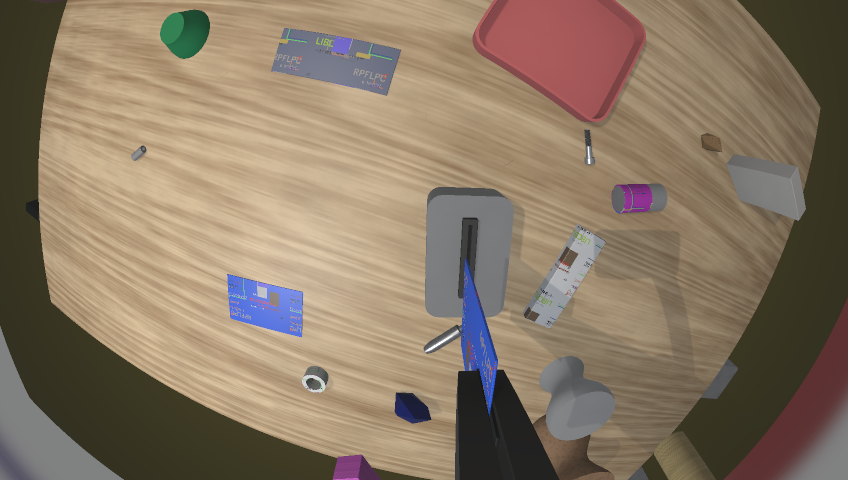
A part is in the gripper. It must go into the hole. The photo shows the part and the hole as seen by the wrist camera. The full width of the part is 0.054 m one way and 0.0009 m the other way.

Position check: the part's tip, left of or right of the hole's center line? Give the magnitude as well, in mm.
left, 10.0 mm
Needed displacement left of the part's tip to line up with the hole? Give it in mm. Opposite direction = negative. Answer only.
-10.0
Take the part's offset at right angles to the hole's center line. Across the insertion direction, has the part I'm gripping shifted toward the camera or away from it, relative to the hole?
It has shifted toward the camera.
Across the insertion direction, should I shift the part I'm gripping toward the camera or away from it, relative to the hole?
I should shift it away from the camera.
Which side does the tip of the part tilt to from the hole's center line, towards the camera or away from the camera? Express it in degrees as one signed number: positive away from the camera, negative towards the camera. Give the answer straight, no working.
0
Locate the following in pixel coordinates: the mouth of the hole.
(468, 260)
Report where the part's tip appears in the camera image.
(463, 303)
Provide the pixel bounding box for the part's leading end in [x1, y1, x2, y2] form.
[460, 261, 466, 341]
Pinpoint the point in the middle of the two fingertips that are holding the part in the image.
(479, 379)
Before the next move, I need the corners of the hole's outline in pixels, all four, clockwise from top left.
(468, 224), (472, 224), (467, 293), (464, 293)
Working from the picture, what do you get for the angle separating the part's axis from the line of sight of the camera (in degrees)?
29°
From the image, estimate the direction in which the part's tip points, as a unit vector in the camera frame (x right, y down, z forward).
[0.00, -0.29, 0.96]
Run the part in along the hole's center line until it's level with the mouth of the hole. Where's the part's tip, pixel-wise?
(453, 258)
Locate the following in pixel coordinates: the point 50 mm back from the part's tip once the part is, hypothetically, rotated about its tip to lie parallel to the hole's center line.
(475, 358)
